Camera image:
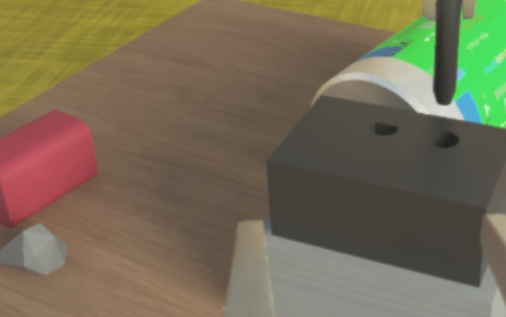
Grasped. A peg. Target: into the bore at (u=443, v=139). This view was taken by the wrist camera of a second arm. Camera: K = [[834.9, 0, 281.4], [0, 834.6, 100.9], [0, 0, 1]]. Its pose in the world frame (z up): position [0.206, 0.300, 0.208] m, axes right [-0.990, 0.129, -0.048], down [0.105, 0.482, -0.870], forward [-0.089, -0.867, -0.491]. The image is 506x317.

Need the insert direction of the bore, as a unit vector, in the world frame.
[0.00, 0.00, -1.00]

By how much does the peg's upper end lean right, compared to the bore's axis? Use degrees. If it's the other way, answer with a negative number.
0

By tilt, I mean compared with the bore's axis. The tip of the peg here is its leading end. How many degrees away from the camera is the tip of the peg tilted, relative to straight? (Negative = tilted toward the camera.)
-6°

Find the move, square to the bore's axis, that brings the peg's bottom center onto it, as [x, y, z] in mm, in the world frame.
[5.6, 18.2, 0.0]

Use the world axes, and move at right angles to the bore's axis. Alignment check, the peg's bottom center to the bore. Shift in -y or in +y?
+y

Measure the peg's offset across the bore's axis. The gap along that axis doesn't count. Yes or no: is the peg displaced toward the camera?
No

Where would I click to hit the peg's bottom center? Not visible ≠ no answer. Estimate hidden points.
[443, 102]

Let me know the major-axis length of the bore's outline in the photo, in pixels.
32 px

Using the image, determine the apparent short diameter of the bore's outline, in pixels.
17 px

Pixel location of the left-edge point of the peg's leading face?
[436, 102]

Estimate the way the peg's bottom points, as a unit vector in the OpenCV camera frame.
[0.03, 0.91, 0.40]

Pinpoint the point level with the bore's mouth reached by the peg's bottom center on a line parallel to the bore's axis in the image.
[443, 109]

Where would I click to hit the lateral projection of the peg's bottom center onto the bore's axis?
[443, 132]
